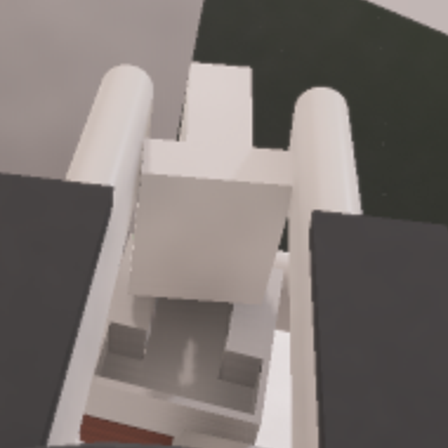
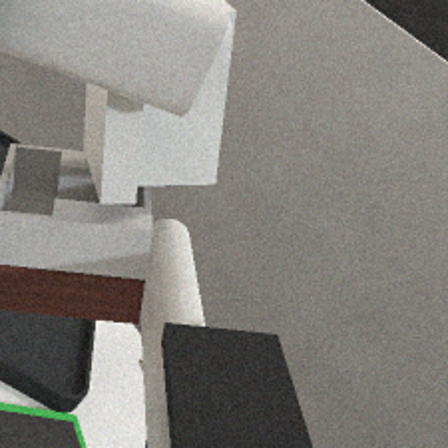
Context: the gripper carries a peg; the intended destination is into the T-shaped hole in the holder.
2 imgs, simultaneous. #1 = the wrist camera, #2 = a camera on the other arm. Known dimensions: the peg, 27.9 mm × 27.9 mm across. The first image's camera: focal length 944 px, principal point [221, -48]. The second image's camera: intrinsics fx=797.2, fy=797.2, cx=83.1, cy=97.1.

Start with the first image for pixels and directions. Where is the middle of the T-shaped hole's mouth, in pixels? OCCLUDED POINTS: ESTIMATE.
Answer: [190, 321]

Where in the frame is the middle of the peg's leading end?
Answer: [197, 240]

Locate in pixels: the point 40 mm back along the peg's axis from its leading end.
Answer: [219, 123]

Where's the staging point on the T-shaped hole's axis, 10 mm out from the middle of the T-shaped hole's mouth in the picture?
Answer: [196, 293]

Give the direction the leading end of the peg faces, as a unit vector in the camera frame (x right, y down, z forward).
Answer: [-0.12, 0.76, 0.64]

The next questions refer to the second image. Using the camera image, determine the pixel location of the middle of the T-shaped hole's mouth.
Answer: [75, 183]

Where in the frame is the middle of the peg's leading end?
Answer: [150, 173]

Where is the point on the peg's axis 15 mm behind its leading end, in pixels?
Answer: [155, 114]

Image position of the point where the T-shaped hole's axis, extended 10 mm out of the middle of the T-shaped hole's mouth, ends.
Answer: [79, 144]

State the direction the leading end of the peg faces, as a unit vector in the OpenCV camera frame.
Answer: [-0.05, 0.93, 0.37]

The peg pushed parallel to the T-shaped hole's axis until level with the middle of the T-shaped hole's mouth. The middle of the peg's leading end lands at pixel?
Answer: [148, 185]

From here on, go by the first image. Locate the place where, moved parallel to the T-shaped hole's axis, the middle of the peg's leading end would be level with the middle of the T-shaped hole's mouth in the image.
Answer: [195, 249]

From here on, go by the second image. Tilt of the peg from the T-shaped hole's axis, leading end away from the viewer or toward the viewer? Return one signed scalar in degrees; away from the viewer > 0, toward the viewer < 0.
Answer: 0

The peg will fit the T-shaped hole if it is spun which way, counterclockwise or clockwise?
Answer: clockwise

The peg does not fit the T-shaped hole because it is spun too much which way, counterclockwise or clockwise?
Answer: counterclockwise

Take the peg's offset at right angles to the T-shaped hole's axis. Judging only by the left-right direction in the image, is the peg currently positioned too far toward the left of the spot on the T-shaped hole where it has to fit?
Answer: No

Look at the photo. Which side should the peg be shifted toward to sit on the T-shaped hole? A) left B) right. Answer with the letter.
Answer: A

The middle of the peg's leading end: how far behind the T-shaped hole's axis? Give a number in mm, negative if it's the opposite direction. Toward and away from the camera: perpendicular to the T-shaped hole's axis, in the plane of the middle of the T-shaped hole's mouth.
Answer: 3.4

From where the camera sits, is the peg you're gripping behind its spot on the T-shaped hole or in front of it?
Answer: Behind

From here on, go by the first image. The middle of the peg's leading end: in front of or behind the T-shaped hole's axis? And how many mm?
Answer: Behind, 17.2 mm
